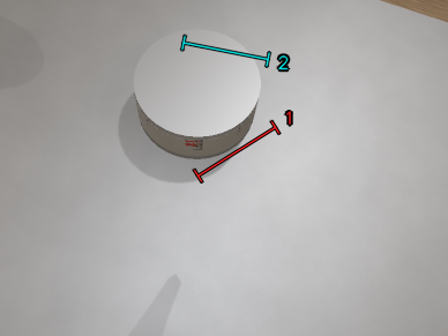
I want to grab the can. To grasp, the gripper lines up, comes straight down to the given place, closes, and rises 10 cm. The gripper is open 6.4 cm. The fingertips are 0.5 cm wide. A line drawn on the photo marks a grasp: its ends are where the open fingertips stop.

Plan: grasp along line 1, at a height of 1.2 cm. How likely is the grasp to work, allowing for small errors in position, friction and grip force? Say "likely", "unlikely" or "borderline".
unlikely
